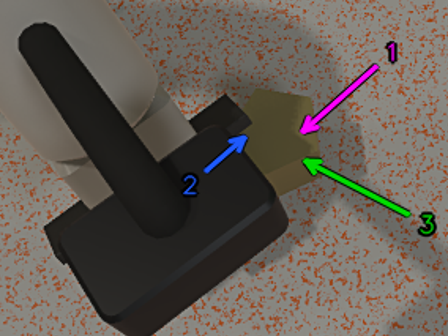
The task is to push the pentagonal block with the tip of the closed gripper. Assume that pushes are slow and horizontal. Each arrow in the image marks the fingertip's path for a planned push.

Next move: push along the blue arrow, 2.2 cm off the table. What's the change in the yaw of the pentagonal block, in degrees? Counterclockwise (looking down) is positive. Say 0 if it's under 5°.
-24
